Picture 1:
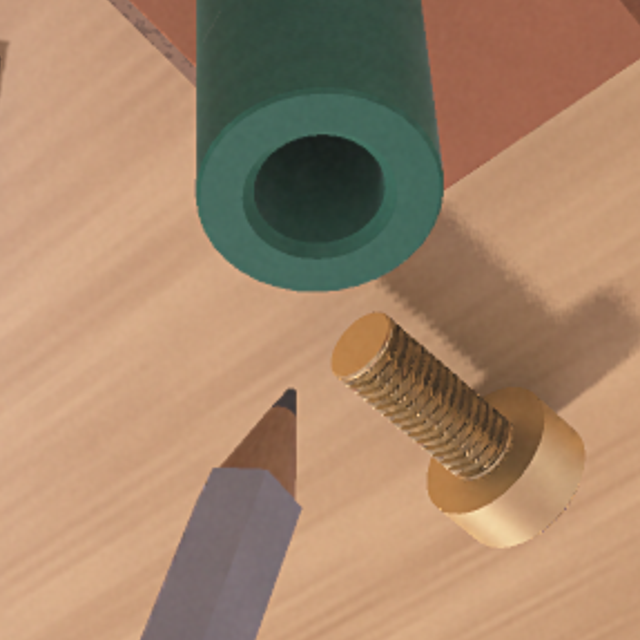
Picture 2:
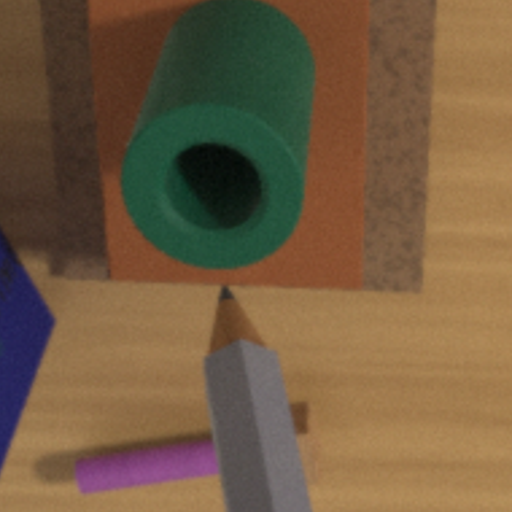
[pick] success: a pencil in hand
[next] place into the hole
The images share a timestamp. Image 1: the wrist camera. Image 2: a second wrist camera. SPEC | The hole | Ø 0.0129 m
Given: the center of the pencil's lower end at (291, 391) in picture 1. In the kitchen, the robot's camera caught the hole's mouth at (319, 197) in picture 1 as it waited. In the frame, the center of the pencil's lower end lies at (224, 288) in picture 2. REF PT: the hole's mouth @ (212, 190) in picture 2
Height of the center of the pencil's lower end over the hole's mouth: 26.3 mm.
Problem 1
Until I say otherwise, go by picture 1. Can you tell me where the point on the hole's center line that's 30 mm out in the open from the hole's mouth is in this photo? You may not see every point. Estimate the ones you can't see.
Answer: (332, 406)
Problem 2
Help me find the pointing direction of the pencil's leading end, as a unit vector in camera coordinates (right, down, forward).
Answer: [0.27, -0.72, 0.64]
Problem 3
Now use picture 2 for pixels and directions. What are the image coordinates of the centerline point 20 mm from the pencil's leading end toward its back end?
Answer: (246, 399)
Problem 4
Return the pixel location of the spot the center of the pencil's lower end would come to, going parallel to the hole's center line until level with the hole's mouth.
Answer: (240, 199)
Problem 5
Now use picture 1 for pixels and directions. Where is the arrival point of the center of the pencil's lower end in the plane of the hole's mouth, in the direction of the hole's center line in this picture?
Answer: (284, 210)
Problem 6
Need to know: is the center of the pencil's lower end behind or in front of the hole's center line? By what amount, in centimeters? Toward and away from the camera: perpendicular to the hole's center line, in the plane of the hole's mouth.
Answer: 0.14 cm behind
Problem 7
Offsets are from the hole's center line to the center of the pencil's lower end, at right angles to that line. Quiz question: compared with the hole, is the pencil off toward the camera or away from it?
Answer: Away from it
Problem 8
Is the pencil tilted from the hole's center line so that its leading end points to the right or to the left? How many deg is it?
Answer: 15.6° right
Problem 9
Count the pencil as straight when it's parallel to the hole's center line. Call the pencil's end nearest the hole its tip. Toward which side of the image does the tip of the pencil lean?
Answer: Right
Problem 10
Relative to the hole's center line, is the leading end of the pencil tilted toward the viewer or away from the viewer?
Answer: Away
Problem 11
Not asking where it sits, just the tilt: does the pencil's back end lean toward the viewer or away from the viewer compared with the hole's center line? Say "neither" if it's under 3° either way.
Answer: neither
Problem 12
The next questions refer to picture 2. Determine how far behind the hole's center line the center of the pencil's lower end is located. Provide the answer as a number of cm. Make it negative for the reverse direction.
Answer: +0.03
